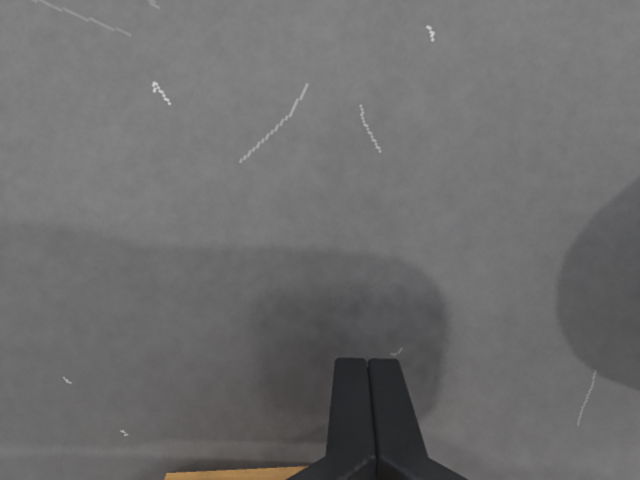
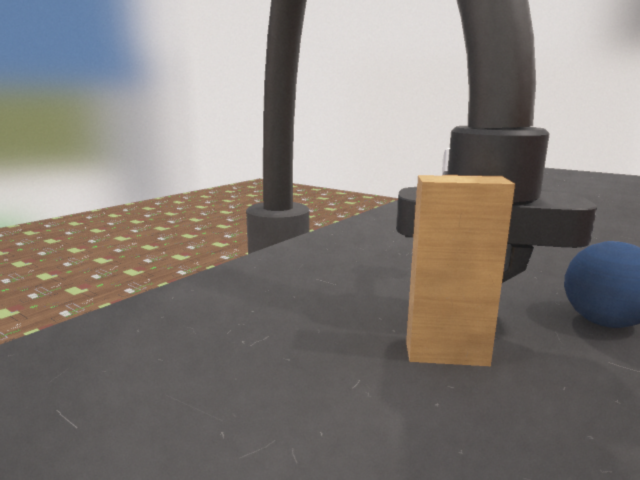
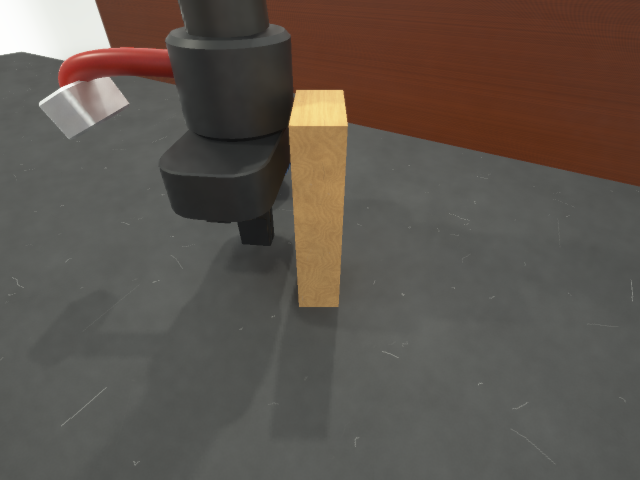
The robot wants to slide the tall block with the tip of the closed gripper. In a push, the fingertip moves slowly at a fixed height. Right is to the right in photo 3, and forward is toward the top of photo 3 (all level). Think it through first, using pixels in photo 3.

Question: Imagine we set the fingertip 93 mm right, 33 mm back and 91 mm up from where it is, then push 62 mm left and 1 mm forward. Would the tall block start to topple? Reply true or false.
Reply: Center of mass: (319, 207)
Path: (404, 144) to (288, 144)
The push is 102 mm up, and the edge of the base is 13 mm past the center of mass.
Tipping takes table friction over about 0.1, and most tables have more.
Answer: true
